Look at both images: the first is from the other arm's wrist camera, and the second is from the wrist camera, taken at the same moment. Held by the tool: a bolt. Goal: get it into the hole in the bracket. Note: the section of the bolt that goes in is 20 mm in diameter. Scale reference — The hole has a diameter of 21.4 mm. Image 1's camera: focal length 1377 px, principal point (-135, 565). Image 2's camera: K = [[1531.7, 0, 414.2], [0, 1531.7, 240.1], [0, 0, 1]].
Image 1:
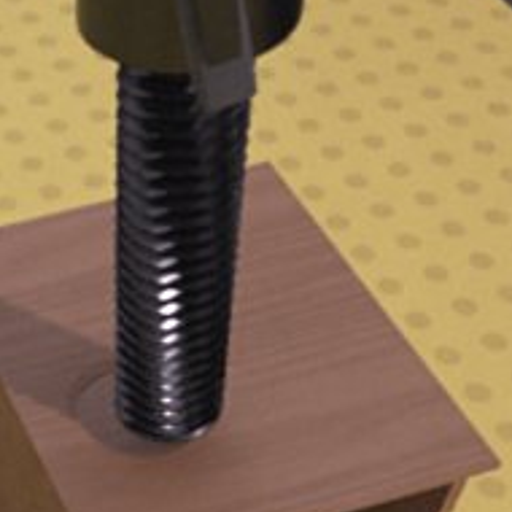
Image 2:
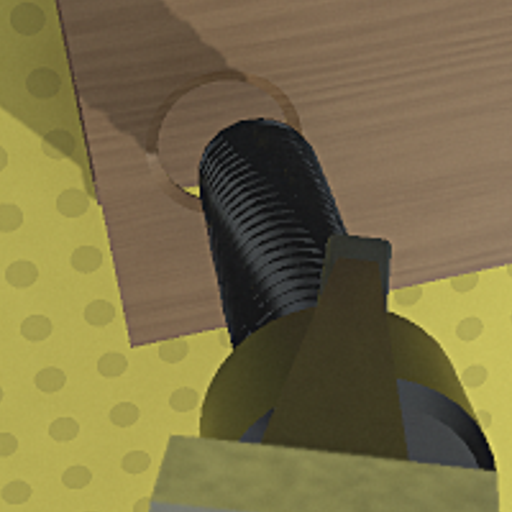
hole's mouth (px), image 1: (135, 406)
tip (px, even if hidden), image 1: (168, 406)
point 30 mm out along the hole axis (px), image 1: (154, 285)
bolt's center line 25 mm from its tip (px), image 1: (173, 302)
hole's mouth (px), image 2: (225, 144)
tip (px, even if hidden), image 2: (257, 172)
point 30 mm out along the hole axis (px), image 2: (260, 228)
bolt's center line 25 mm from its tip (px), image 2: (276, 236)
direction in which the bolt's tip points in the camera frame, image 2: [-0.20, -0.41, 0.89]
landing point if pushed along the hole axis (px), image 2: (254, 164)
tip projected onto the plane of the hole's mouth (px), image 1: (166, 418)

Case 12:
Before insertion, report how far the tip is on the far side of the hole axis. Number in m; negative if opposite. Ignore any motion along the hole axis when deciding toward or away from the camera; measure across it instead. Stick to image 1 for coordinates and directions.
-0.002

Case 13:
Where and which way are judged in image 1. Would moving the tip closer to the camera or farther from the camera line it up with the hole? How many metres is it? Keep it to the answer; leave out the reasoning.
0.002 m farther

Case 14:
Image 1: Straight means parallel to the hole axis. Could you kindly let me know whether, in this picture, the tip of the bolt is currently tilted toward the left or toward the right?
The tip is tilted toward the right.

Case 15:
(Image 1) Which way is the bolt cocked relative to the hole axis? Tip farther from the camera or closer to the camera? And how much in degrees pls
1.4 degrees closer

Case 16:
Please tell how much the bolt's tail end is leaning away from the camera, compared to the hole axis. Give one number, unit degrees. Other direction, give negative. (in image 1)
1.4
